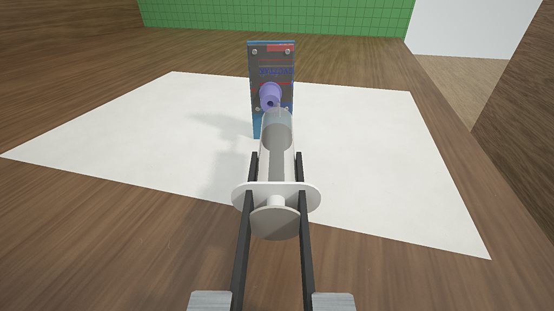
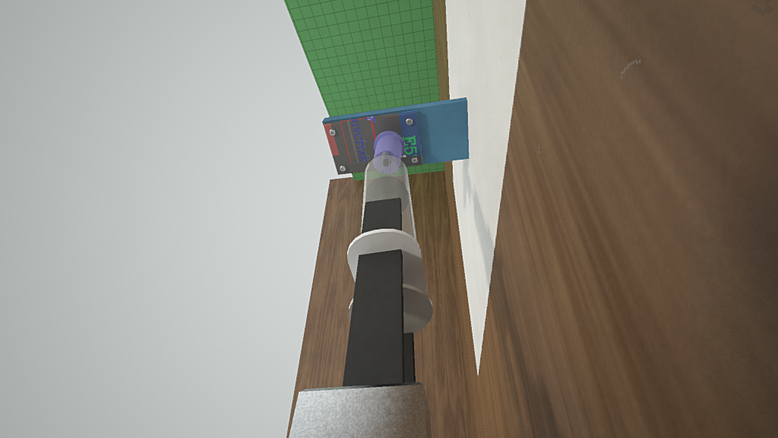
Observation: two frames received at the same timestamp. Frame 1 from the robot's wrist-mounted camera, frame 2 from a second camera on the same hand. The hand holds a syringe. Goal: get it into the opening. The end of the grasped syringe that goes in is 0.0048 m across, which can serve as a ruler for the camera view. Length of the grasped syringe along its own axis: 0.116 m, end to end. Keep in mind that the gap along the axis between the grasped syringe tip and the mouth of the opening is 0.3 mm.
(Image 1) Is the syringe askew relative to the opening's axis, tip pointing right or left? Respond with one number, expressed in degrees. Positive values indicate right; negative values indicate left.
1
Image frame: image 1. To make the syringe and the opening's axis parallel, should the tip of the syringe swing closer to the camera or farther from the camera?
farther
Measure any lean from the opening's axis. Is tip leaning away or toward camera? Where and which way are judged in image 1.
toward
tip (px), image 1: (277, 104)
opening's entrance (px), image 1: (270, 104)
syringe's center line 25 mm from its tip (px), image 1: (277, 120)
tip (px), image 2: (385, 154)
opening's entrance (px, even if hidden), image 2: (386, 162)
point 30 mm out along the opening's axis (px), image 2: (382, 188)
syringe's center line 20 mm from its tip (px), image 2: (386, 170)
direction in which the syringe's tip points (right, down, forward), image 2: [-0.02, -0.62, 0.79]
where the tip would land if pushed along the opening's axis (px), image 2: (385, 153)
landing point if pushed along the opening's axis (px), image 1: (277, 104)
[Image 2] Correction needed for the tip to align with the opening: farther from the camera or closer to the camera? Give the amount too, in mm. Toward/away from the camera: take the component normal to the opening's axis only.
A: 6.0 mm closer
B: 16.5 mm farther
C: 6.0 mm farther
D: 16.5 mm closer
C
